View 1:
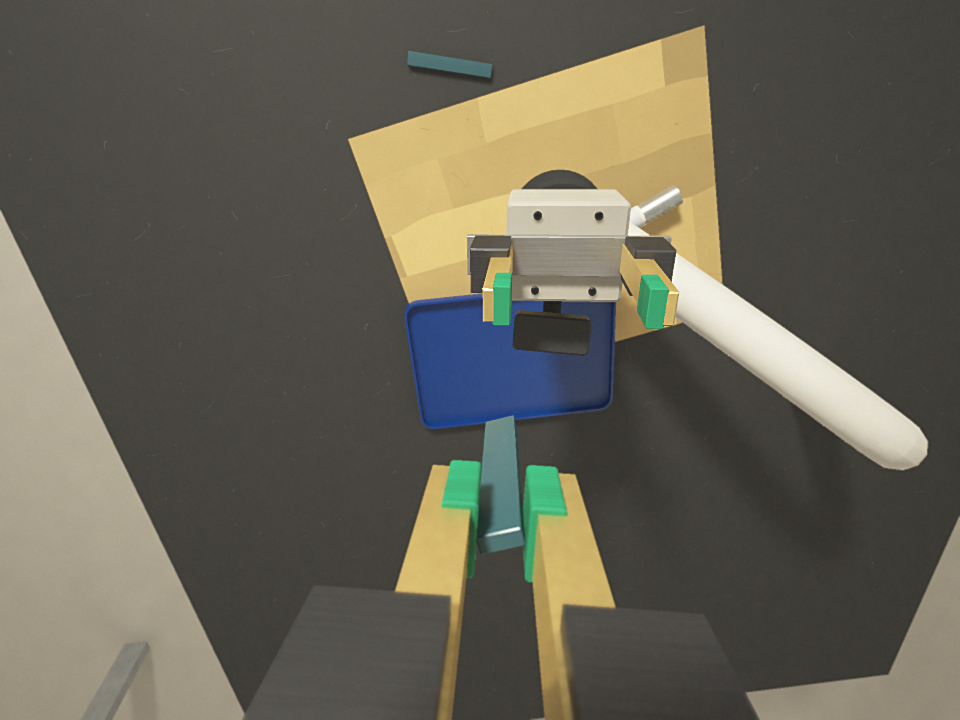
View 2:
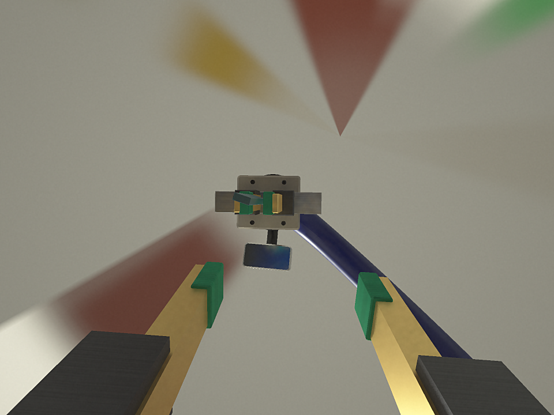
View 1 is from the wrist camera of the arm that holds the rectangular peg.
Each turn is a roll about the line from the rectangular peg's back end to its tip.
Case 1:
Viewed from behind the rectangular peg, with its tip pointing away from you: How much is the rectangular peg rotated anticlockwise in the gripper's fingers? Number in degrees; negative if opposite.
18
